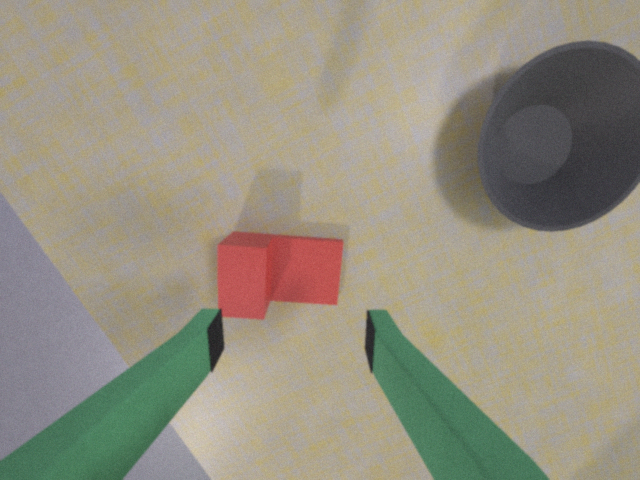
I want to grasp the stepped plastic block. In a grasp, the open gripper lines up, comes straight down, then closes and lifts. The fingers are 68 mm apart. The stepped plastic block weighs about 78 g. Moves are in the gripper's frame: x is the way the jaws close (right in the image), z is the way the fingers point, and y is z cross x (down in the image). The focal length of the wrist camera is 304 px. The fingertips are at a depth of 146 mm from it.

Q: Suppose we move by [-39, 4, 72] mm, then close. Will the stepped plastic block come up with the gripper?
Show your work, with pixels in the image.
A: Open fingertips: [198, 278] and [294, 279]
Their height above the table: 25 mm
Way in: clear.
The fingers overlap it by 14 mm from their tips.
Width at the pads: 32 mm
Once gripped, the pads press on it head-on.
Weight: about 78 g
Center of mass: [265, 272], 13 mm horizontally from the middle of where it's gripped
The pads can hold that.
Answer: Yes

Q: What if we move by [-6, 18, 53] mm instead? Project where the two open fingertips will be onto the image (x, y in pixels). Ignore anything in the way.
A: [239, 310] and [342, 310]

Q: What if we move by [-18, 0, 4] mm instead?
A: [188, 324] and [327, 325]
